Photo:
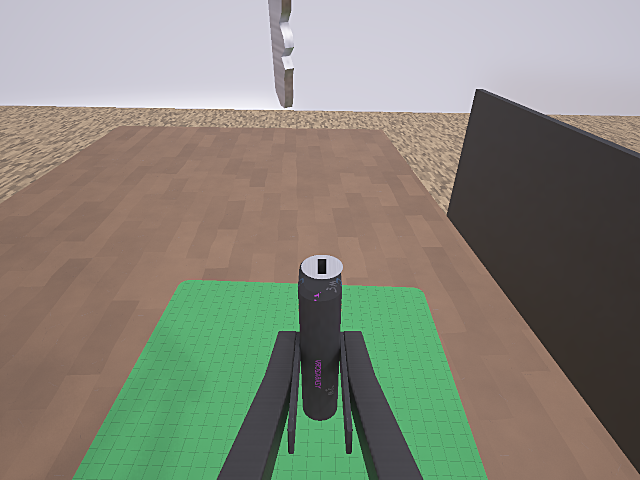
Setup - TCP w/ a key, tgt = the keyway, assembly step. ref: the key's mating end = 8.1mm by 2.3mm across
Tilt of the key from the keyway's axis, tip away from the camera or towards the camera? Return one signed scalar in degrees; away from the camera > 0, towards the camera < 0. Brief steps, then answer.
If it were straight, the key would be seen about 78° from end-on
It's seen about 69° from end-on
Its tail end leans 78 - 69 = 9° towards the camera, so its tip points away from the camera
Final answer: +9

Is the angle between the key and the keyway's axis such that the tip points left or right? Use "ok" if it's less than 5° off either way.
ok

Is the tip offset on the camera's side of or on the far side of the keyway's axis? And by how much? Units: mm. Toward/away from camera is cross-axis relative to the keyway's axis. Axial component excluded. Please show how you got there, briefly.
Tip at (286, 106), keyway at (322, 266)
Gap along the axis ≈ 52.4 mm
Pushed straight in, it lands at (293, 268)
Its miss has a component of 1.4 px towards the camera
Scale that way ≈ 1.74 px/mm
Offset = 1.4 / 1.74 = 0.8 mm
Final answer: 0.8 mm to the camera's side

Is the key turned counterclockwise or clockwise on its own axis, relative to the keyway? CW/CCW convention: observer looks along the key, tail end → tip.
counterclockwise
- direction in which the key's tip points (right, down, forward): [0.01, 0.76, 0.65]
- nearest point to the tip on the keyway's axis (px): (322, 105)
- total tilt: 9°
